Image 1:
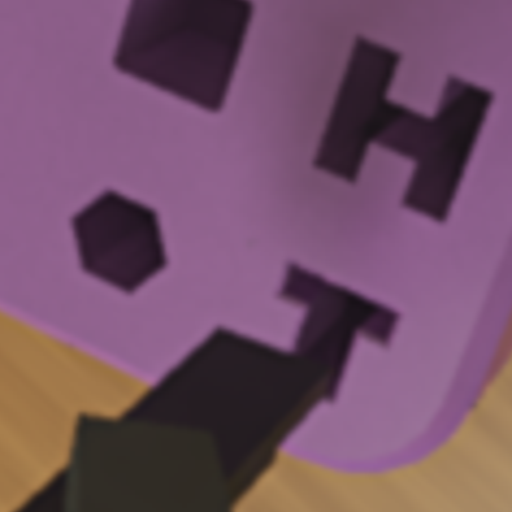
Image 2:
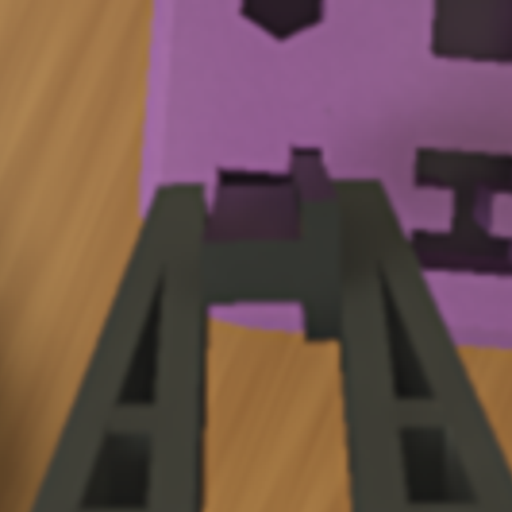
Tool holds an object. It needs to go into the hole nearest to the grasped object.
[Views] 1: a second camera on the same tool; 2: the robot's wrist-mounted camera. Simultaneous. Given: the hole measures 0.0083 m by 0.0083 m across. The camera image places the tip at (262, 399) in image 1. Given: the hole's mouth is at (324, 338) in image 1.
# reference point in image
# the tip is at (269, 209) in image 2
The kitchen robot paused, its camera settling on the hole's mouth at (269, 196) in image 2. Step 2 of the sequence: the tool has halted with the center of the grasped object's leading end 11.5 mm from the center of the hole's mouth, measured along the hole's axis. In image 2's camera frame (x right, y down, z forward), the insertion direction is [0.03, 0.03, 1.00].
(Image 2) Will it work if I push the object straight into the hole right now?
Not yet. Twist the object 6 deg clockwise, as seen from its rear end. Then guide it straight in.
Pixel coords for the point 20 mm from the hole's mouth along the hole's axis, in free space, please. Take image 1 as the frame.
(214, 452)
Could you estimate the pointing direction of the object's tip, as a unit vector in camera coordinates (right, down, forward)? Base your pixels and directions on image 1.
[0.45, -0.30, 0.84]
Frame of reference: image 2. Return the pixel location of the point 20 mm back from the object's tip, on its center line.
(270, 242)
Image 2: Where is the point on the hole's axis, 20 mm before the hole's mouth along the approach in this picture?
(269, 224)
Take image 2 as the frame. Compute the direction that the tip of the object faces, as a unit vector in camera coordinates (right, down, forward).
[0.03, 0.03, 1.00]
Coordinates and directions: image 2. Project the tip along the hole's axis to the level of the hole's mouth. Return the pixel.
(269, 194)
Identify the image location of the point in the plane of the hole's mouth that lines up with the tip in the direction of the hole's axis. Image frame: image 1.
(322, 337)
